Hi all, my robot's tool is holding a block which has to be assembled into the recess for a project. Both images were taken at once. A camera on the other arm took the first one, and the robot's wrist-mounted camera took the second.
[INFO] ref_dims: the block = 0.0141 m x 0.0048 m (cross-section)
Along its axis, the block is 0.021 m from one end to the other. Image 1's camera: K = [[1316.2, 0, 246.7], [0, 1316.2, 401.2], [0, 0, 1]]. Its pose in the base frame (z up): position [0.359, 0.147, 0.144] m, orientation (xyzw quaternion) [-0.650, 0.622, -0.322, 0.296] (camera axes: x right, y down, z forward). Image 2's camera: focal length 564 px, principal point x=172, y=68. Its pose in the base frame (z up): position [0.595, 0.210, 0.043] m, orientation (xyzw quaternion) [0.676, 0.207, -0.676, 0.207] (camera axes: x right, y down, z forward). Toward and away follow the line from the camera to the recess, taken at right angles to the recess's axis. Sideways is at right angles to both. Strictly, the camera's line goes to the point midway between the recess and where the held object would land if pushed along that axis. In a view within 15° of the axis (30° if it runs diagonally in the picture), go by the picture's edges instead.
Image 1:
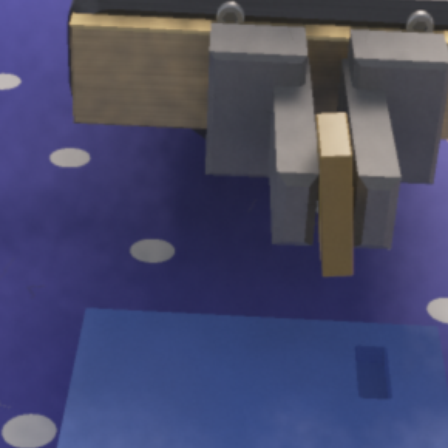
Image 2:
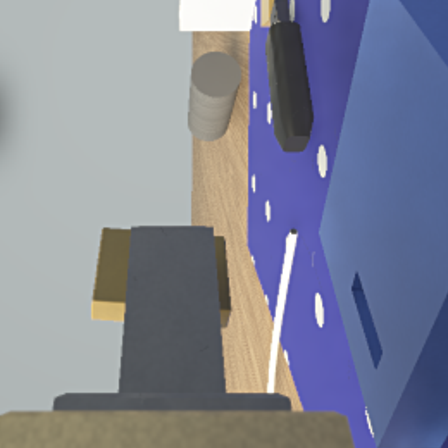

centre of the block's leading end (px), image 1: x=335, y=253
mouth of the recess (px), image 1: x=373, y=371
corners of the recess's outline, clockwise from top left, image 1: x=354, y=345, x=386, y=346, x=392, y=399, x=358, y=398
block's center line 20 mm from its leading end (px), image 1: x=333, y=139
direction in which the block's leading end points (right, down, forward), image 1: [0.05, 0.78, 0.62]
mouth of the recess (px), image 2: x=365, y=318
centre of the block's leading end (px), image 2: x=226, y=280
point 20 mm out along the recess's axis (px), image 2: x=247, y=318
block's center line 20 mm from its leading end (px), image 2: x=102, y=271
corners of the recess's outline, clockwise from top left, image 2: x=356, y=269, x=383, y=352, x=375, y=371, x=351, y=288
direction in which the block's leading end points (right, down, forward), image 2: [0.99, 0.09, 0.05]
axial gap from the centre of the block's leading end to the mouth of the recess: 24.0 mm
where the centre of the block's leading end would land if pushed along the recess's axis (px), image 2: x=374, y=280
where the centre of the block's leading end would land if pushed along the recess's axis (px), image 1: x=322, y=373
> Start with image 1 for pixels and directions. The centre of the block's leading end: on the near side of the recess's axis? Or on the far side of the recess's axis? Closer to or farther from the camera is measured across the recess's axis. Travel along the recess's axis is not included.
near side
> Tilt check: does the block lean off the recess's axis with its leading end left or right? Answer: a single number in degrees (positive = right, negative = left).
5.8
